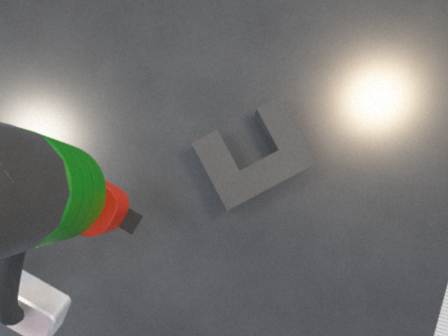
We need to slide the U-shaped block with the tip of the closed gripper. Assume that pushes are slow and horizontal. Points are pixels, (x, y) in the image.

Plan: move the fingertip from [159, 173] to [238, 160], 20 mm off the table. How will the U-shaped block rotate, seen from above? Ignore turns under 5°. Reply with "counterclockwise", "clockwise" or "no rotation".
no rotation
